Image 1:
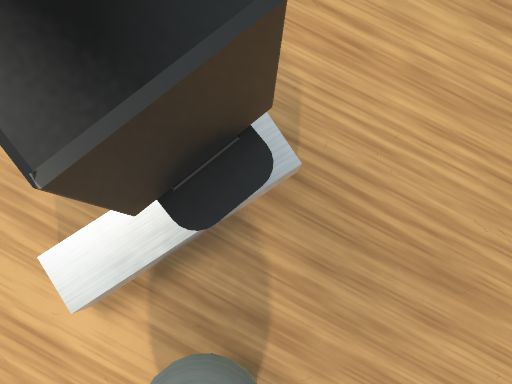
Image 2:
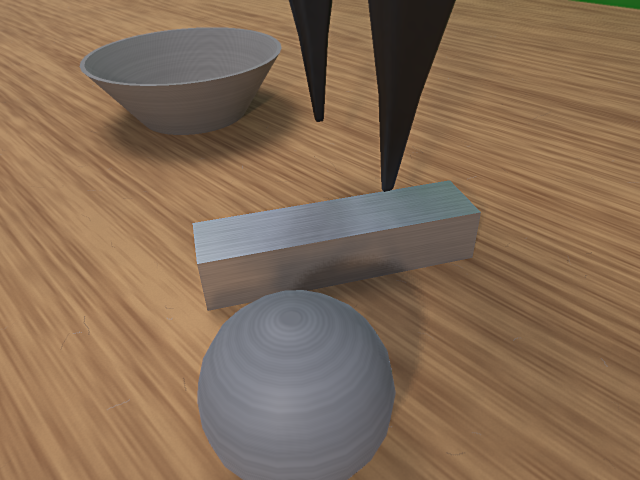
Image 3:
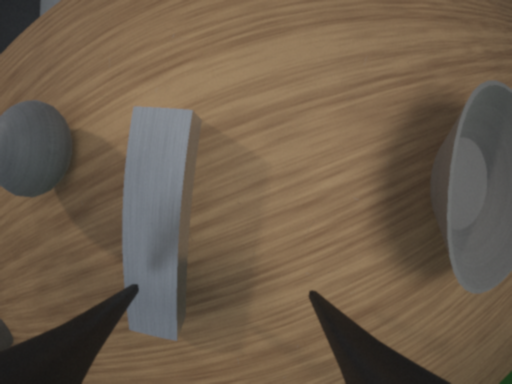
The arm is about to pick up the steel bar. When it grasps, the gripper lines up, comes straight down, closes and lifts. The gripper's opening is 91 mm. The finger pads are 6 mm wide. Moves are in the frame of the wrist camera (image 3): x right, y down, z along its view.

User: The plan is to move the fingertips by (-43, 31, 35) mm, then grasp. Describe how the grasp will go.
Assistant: It swings in the fingers, since they grip too far from its center of mass.
